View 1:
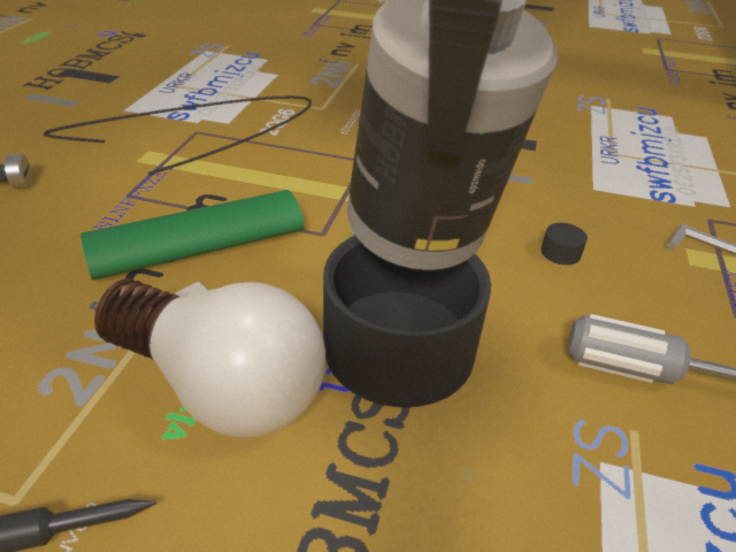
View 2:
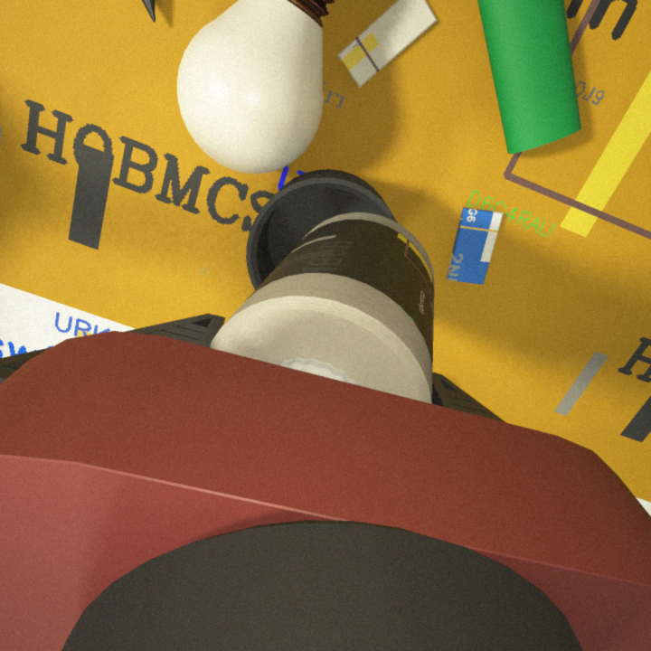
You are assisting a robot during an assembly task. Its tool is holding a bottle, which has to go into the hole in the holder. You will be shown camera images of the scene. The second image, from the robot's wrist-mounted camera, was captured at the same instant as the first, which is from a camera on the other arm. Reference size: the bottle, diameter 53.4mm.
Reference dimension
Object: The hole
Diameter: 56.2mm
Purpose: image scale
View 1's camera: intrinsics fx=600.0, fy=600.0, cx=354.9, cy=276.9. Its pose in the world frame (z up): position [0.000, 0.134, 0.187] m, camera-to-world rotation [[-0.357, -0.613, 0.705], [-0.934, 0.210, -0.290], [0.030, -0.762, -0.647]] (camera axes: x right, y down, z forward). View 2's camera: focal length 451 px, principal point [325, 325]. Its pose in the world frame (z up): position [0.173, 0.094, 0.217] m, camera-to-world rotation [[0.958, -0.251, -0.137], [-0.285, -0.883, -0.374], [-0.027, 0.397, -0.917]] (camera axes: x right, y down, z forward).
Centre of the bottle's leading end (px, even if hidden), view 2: [360, 283]
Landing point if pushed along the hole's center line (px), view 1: [411, 252]
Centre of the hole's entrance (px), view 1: [406, 275]
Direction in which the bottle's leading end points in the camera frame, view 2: [0.22, -0.45, 0.87]
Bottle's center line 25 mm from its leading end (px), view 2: [349, 311]
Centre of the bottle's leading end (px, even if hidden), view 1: [415, 219]
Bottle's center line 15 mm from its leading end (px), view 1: [423, 190]
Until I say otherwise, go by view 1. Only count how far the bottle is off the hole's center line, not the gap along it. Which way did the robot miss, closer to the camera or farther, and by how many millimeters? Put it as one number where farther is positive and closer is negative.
+14.3 mm
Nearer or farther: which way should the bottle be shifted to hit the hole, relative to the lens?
Nearer
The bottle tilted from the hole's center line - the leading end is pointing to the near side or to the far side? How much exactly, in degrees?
10° to the far side
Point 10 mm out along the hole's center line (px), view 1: [409, 254]
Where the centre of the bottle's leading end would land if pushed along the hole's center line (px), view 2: [359, 270]
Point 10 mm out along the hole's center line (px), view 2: [324, 267]
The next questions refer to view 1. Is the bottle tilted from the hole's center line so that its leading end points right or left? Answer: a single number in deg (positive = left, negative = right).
6
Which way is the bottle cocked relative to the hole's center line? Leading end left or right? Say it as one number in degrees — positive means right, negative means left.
-6
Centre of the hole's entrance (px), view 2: [325, 260]
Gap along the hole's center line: 16.3 mm
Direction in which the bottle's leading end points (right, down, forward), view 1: [-0.11, 0.62, 0.77]
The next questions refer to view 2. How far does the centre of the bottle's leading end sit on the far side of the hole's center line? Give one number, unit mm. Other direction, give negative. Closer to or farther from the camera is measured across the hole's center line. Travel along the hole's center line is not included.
4.5
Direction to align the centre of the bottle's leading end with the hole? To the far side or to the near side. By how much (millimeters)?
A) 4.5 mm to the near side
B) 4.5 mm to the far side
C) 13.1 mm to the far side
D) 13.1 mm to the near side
A
